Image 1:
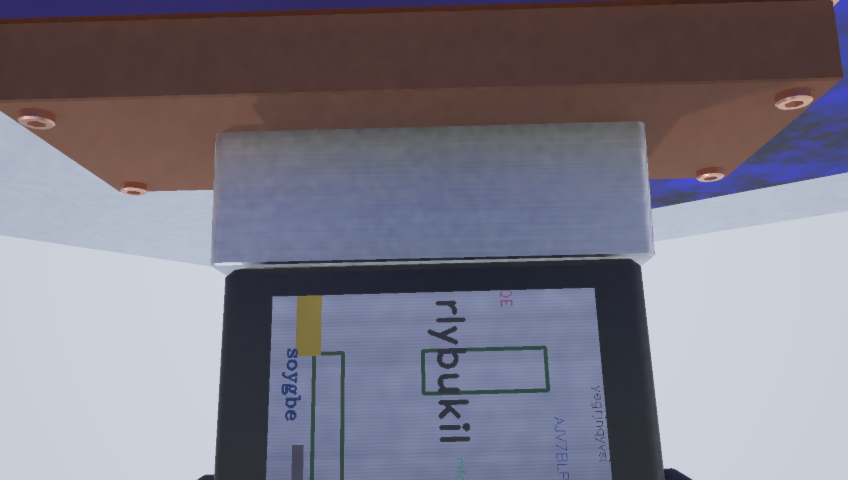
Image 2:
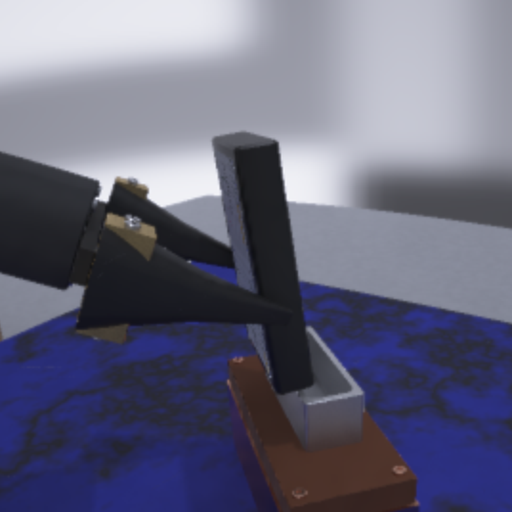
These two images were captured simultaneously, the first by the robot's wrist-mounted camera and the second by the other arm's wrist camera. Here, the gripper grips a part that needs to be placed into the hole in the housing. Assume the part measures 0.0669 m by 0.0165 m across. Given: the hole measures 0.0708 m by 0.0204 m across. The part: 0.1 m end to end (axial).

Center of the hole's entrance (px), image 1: (432, 273)
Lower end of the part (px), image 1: (432, 275)
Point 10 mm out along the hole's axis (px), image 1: (433, 327)
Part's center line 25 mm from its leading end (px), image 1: (437, 427)
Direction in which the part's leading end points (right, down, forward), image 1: [-0.02, -0.95, 0.31]
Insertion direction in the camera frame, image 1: [-0.02, -0.98, 0.21]
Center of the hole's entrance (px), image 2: (308, 360)
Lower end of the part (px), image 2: (278, 359)
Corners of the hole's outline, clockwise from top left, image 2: (269, 334), (307, 328), (355, 391), (309, 399)
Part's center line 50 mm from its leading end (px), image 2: (259, 254)
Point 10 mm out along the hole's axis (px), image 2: (307, 340)
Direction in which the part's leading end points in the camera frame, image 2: [0.12, 0.88, 0.46]
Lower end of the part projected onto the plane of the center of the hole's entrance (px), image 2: (278, 364)
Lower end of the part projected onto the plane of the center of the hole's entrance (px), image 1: (432, 259)
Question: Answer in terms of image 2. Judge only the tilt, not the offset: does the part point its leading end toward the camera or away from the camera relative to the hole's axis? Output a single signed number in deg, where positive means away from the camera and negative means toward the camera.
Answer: 1
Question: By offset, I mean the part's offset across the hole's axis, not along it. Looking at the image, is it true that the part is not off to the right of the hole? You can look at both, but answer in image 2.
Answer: Yes
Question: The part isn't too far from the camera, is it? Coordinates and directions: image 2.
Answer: No, it isn't.
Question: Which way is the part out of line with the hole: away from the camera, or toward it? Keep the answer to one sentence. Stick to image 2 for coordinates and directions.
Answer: It is out of line toward the camera.
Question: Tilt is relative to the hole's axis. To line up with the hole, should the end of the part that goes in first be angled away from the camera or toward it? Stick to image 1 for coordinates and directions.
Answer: toward
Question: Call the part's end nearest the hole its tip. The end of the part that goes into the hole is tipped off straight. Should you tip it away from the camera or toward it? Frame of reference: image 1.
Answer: toward
